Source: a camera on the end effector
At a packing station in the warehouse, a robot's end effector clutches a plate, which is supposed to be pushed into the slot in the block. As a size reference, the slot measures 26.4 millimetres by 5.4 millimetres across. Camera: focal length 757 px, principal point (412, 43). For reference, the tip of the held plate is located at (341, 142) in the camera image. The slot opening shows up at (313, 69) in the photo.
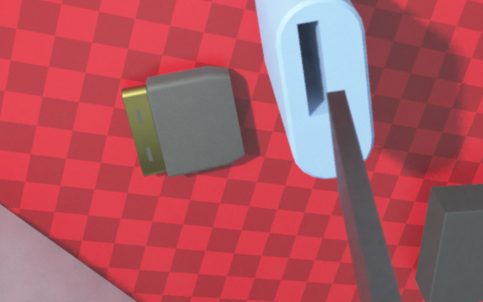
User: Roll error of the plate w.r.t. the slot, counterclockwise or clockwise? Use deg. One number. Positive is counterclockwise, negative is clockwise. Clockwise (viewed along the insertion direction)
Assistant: -0.3
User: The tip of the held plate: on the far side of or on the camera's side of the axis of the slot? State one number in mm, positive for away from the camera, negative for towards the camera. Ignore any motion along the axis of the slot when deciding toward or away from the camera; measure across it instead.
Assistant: 0.5
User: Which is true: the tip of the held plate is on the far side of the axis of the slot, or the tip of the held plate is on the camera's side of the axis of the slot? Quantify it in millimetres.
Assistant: 0.5 mm to the far side
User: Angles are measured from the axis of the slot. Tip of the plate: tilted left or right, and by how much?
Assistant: Right by 4.9°
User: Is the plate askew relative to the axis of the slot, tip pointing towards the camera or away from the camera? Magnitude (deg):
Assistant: 3.1 degrees away
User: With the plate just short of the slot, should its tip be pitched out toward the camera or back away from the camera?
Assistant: Out toward the camera
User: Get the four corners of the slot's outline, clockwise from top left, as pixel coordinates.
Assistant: (296, 24), (318, 20), (329, 112), (309, 116)
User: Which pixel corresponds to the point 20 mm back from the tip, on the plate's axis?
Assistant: (353, 195)
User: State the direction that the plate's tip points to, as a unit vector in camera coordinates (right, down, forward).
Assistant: [-0.20, -0.39, 0.90]
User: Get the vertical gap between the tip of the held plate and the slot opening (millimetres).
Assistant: 33.9
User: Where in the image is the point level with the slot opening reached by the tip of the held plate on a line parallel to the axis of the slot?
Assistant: (312, 72)
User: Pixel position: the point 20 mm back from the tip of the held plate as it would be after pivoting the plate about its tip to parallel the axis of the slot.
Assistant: (363, 196)
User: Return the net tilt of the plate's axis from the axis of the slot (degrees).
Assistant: 5.8
